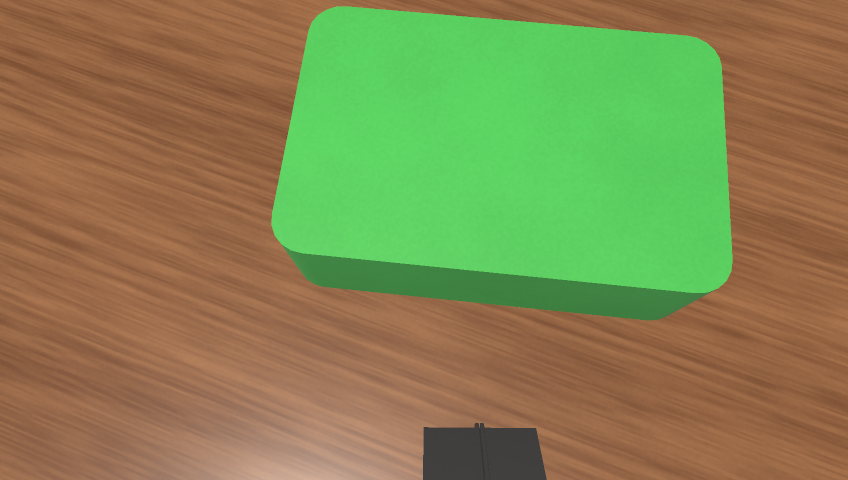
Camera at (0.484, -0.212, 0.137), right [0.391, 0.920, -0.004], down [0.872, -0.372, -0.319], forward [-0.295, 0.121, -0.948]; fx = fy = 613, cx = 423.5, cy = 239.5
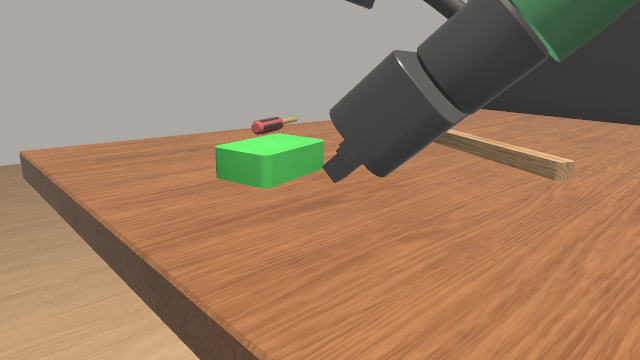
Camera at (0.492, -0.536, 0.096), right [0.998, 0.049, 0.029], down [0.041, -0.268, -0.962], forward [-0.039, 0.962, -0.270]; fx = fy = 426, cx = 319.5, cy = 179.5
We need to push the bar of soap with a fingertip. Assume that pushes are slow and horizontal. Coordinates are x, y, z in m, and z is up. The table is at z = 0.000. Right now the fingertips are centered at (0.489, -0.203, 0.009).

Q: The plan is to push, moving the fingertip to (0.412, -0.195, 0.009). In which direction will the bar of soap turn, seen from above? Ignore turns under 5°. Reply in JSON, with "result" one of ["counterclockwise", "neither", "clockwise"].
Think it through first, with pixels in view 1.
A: The push goes from (477, 454) to (373, 118).
In view 1, it goes mostly up.
The center of mass is at (498, 165). Projected to the push's height, it's at (497, 172).
The push's line passes left of the center of mass.
Pushing up, left of the center of mass, turns it clockwise.
Answer: {"result": "clockwise"}
